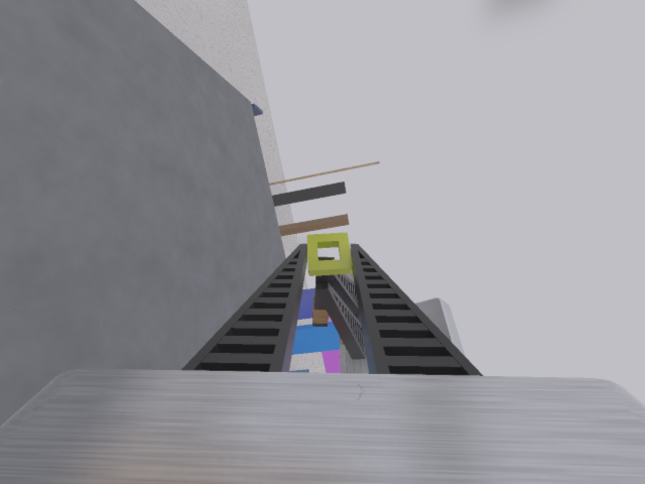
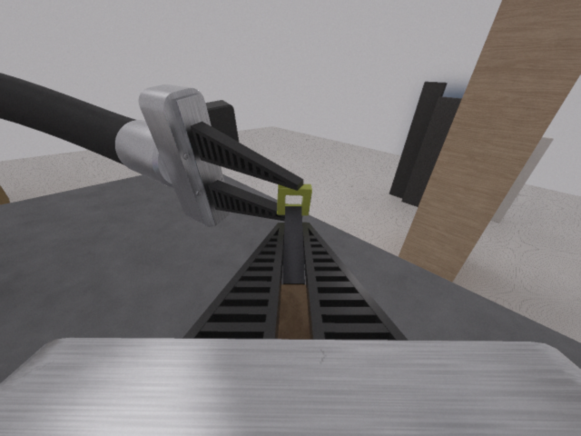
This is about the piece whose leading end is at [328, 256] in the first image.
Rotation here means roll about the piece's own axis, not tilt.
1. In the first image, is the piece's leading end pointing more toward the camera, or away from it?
Away
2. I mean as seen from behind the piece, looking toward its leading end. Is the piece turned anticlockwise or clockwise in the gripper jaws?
Anticlockwise
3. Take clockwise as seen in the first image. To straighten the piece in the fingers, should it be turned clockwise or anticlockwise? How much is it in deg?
Clockwise, 4 deg
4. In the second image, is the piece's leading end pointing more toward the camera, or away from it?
Toward
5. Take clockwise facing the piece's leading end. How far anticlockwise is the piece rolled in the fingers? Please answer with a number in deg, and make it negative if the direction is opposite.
-4
